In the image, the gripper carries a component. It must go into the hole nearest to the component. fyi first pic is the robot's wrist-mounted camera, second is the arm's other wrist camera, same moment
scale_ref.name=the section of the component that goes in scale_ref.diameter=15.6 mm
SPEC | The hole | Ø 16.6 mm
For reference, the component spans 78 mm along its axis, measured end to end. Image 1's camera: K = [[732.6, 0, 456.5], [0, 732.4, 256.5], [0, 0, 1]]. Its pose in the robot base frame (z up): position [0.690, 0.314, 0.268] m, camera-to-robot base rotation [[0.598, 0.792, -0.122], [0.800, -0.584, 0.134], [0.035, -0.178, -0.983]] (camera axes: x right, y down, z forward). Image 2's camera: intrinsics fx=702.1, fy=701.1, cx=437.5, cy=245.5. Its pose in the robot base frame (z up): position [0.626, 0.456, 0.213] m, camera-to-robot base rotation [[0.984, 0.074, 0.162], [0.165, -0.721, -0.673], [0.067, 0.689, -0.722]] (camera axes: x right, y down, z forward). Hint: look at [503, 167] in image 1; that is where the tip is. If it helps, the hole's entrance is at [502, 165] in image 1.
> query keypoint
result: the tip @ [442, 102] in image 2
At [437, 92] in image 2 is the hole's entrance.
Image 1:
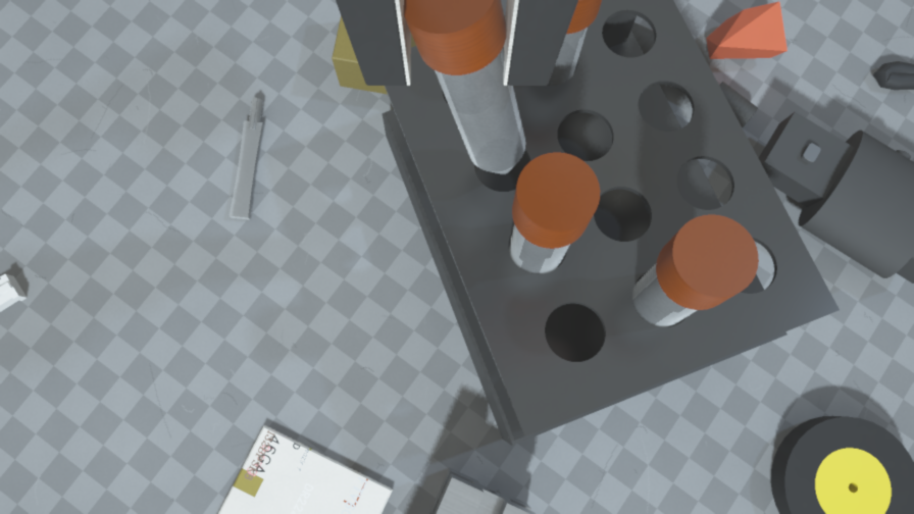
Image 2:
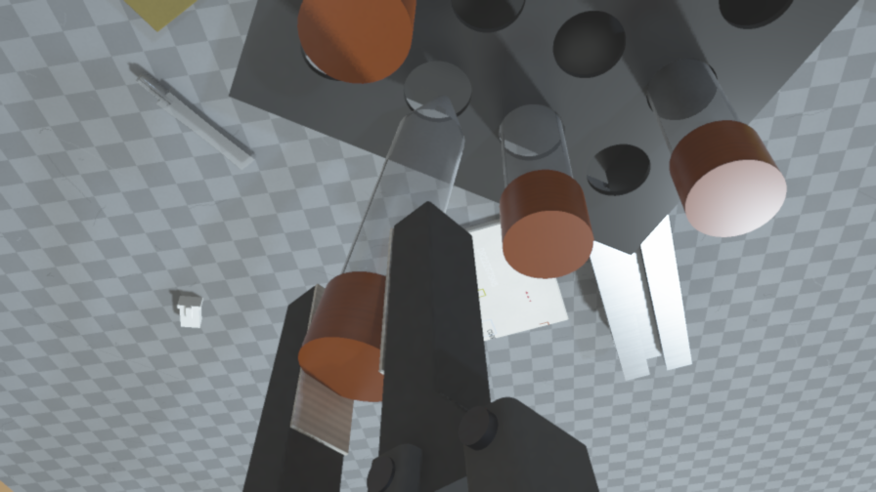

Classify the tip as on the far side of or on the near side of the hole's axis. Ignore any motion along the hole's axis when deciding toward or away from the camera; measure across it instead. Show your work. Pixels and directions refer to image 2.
Image 2: tip at [442, 102], hole at [437, 92]
Image 1: tip at [503, 167], hole at [502, 165]
Let g be the gap along the axis, d the offset away from image 2's camera, and s the offset to the right in image 2
s ≈ 1.4 mm
In image 2 it looks 2.2 mm out along the axis: 0.48 g + 0.88 d - 0.01 s = 2.2
In image 1 it looks -0.7 mm out along the axis: 0.39 g - 0.74 d - 0.55 s = -0.7
Solving: g = 2.4 mm, d = 1.2 mm
Answer: far side
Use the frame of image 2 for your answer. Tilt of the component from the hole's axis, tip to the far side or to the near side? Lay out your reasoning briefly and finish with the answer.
Tip at [442, 102]
50 mm back along its center line: [392, 251]
If it were straight, that would be at [438, 236]
The difference has a component of 20.2 px to the far side
At about 3.96 px/mm, that's 20.2 / 3.96 = 5.1 mm
Its rear end leans asin(5.1 / 50) = 6° that way, so its tip points to the near side
Answer: near side
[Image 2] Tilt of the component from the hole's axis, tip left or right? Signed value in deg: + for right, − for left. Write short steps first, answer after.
Tip at [442, 102]
50 mm back along its center line: [392, 251]
If it were straight, that would be at [438, 236]
The difference has a component of 45.7 px left
At about 5.27 px/mm, that's 45.7 / 5.27 = 8.7 mm
Its rear end leans asin(8.7 / 50) = 10° that way, so its tip points right
Answer: 10
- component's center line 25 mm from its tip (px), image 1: [490, 125]
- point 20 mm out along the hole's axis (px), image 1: [507, 135]
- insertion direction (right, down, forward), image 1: [0.00, 0.27, 0.96]
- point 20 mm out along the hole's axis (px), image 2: [435, 137]
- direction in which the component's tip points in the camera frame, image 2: [0.20, -0.72, 0.67]
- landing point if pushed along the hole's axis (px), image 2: [443, 97]
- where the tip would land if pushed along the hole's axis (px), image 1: [503, 170]
